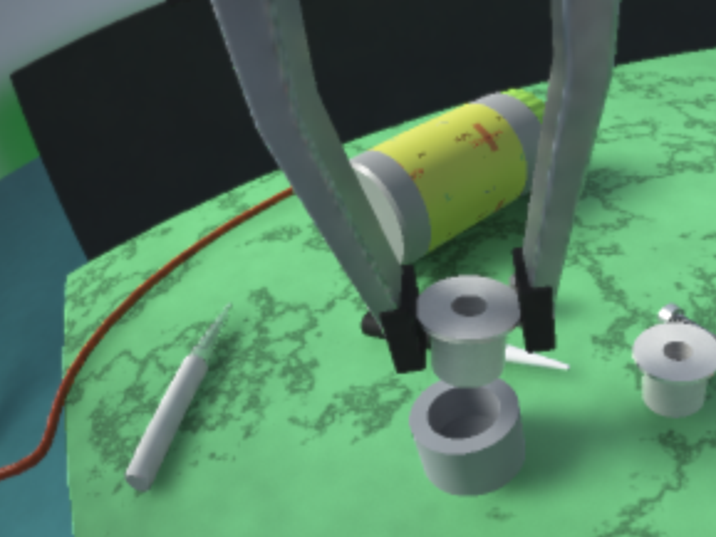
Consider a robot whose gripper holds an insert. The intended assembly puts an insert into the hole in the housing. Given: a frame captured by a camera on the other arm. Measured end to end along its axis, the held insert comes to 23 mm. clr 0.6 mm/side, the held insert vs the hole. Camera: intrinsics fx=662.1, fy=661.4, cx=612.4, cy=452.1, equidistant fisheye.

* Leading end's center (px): (468, 362)

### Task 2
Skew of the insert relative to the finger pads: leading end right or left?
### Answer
Left
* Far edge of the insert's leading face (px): (463, 339)

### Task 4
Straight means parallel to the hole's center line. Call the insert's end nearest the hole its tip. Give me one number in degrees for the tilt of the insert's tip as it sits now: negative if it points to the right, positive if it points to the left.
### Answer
+9°

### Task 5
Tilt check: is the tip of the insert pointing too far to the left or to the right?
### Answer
left
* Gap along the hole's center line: 17 mm

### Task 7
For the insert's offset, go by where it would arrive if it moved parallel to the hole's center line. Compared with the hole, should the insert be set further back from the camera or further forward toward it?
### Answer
Further forward

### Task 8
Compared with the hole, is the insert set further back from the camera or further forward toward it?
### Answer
Further back
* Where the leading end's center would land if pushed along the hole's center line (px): (475, 398)
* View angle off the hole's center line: 45°
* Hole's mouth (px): (463, 411)
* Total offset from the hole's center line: 7 mm
